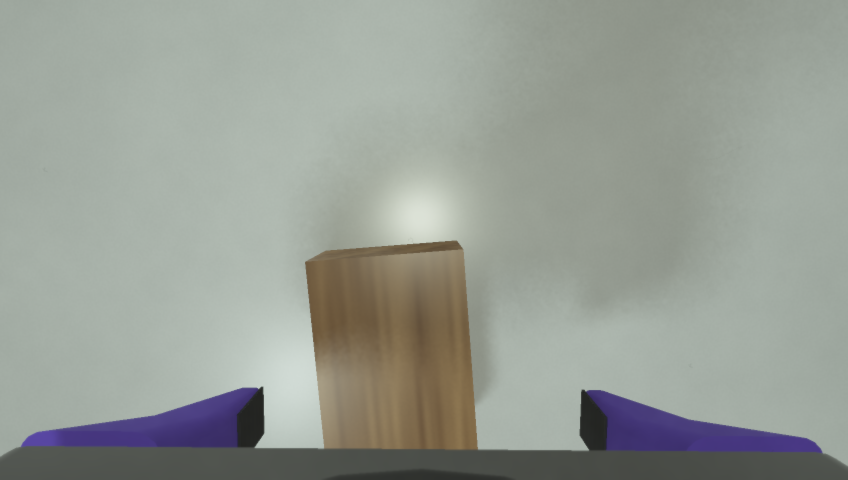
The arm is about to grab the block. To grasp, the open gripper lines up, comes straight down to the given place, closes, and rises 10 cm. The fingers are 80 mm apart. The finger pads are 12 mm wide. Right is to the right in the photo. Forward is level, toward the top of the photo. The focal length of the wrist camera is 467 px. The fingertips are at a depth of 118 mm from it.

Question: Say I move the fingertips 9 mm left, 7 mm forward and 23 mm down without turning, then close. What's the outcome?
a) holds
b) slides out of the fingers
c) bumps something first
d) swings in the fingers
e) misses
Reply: a

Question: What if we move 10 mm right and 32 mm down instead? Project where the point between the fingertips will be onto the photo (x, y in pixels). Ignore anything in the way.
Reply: (453, 365)

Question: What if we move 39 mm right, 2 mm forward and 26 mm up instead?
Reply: (621, 462)

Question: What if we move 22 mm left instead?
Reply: (336, 411)

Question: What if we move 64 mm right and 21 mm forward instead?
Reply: (680, 331)

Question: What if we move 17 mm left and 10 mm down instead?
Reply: (362, 395)
